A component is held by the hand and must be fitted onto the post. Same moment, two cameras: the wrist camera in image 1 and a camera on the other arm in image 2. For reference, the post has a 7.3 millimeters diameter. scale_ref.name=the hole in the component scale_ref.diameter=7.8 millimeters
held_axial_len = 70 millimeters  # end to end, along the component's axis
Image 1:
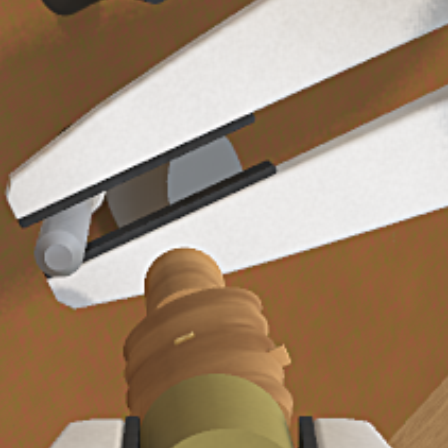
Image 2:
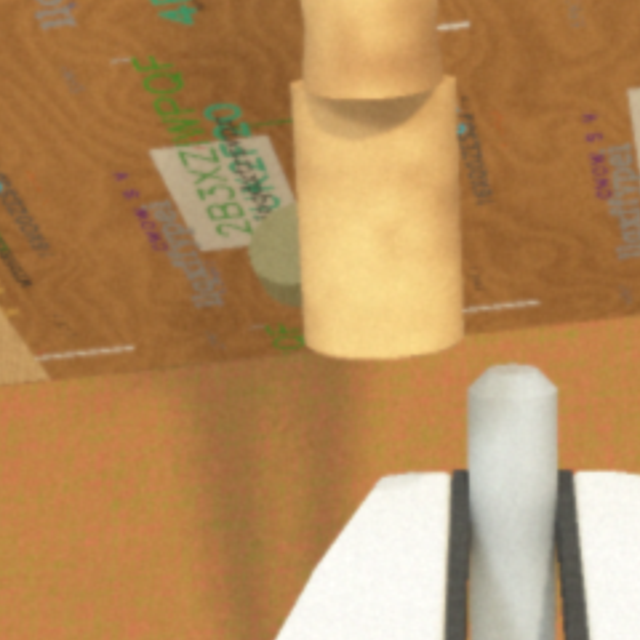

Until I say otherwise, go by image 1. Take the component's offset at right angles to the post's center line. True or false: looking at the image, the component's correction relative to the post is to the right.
False
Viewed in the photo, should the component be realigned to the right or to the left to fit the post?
Left
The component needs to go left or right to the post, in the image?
Left
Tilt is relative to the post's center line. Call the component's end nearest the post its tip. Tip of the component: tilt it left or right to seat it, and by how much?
Right by 3.1°
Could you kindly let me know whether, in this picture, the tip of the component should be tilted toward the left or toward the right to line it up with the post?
The tip should be tilted toward the right.
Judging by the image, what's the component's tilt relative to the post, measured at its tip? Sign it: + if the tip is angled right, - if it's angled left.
-3.1°
